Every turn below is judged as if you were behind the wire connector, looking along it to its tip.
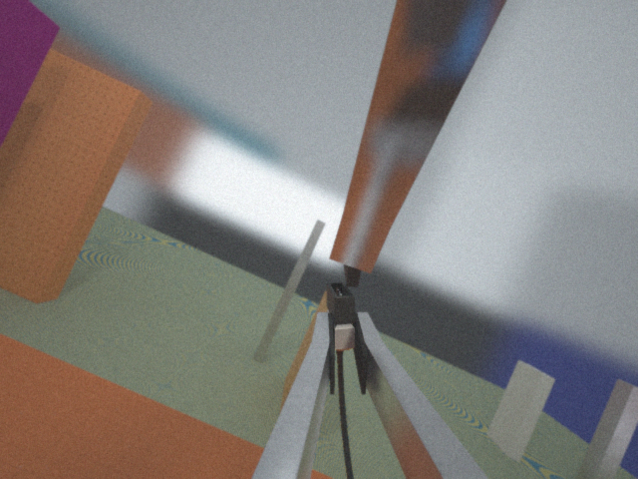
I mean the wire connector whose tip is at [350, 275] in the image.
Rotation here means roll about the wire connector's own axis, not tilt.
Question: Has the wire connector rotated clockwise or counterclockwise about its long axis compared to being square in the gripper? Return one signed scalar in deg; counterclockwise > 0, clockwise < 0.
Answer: 14

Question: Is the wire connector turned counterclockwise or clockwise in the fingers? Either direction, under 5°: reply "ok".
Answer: Counterclockwise
